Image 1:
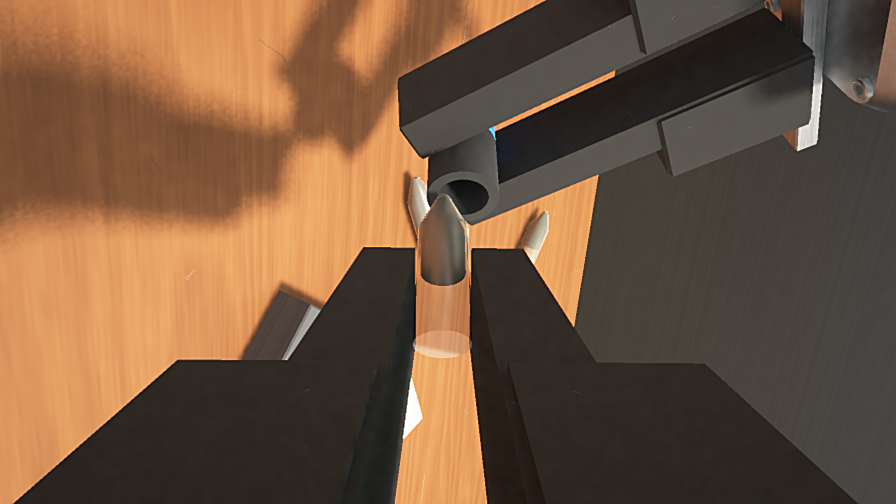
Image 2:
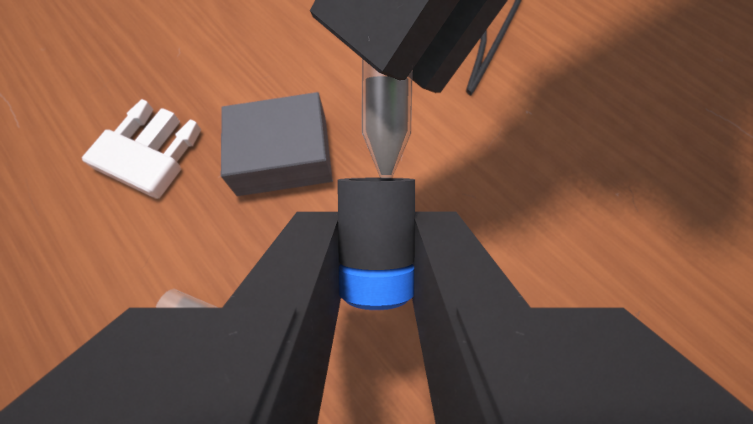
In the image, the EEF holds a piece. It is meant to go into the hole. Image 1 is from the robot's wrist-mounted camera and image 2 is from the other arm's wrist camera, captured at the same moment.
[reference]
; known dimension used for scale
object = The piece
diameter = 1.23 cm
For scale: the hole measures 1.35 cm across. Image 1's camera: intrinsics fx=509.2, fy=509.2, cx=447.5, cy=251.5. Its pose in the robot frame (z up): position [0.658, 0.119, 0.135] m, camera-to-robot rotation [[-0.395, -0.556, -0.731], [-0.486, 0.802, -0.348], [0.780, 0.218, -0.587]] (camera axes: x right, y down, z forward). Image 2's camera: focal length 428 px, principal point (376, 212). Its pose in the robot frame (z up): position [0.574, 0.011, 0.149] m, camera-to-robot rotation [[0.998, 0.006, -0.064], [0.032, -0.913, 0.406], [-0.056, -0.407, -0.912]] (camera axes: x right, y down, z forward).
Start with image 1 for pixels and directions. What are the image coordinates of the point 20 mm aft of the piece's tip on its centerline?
(443, 259)

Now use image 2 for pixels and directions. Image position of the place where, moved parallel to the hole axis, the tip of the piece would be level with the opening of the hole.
(386, 178)

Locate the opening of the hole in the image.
(376, 179)

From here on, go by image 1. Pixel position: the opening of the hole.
(462, 197)

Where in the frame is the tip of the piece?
(443, 197)

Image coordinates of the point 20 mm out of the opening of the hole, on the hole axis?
(463, 260)

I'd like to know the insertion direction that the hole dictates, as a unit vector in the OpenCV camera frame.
[0.01, -0.80, 0.60]

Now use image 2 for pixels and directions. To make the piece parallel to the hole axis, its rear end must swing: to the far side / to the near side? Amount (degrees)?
1° to the far side

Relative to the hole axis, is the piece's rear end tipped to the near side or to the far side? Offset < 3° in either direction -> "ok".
ok

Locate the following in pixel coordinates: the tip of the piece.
(386, 177)

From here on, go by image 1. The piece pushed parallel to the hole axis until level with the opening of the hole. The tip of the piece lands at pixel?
(443, 197)

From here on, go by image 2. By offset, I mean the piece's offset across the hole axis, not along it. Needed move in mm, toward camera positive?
4.4 mm

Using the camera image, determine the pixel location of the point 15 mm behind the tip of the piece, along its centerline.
(386, 117)
